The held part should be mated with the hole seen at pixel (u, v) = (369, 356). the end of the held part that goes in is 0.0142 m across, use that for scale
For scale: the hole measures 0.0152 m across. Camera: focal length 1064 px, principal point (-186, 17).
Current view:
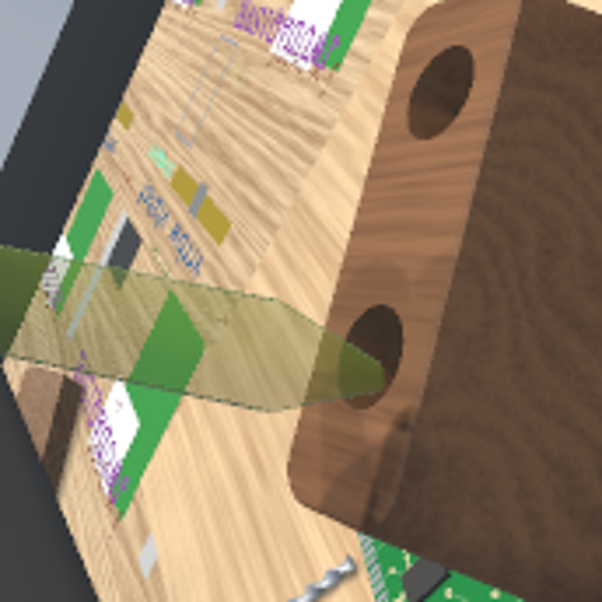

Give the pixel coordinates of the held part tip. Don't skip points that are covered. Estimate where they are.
(378, 377)

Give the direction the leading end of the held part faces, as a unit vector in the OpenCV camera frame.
[0.97, 0.15, -0.19]

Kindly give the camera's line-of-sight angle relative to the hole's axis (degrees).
61

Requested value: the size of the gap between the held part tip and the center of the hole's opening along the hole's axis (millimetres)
6

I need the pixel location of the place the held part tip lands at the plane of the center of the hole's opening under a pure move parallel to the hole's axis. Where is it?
(425, 396)

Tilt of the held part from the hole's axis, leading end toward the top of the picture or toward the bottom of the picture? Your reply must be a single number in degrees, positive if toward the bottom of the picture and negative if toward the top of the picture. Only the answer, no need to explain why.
-11

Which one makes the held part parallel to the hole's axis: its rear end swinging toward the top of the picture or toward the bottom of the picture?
Up

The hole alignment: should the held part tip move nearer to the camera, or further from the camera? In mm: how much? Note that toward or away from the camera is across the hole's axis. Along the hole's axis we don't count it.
15 mm further

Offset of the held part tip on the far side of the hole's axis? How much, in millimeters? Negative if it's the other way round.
-15

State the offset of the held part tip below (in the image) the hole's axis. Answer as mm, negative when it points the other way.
2

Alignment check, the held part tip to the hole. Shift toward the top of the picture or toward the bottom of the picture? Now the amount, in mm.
2 mm up

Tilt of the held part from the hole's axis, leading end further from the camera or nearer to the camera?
Nearer

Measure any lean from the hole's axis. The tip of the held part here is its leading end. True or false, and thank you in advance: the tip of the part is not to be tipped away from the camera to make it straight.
False
